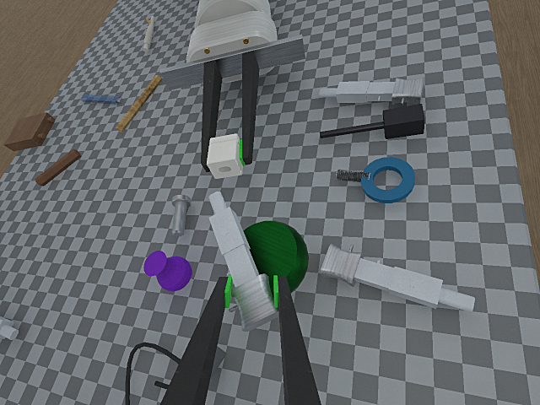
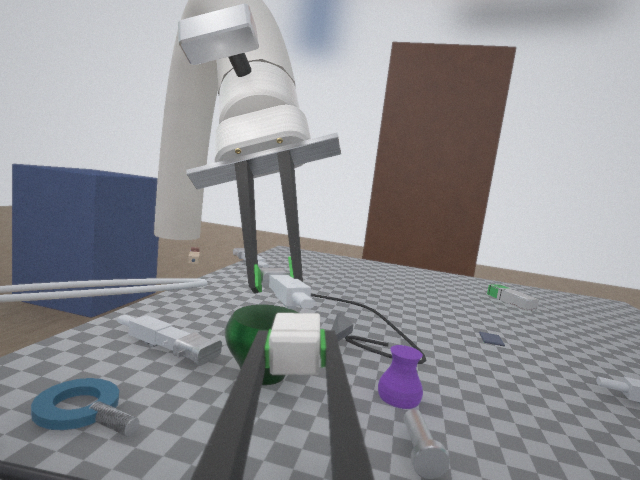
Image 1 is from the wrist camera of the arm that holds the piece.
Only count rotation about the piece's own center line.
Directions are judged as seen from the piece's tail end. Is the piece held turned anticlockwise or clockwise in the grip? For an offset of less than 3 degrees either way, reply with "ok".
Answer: anticlockwise
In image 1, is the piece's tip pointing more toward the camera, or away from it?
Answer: away
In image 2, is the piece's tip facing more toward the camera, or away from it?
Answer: toward
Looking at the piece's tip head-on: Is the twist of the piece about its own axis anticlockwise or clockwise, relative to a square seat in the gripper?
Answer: clockwise
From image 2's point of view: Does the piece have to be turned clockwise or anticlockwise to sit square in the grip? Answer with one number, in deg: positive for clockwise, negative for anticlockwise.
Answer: -18
